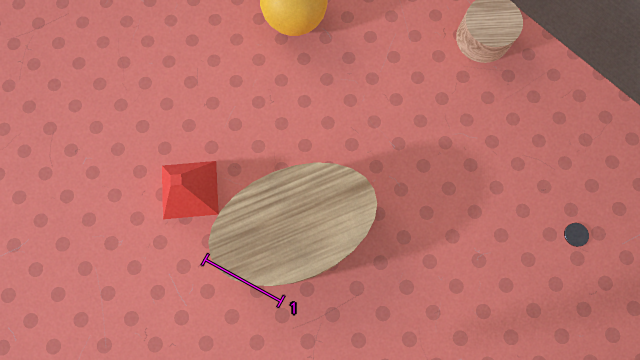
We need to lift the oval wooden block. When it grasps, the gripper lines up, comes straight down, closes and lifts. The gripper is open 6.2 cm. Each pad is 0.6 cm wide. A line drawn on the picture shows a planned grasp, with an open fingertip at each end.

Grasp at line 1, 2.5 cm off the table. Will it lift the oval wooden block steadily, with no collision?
No.
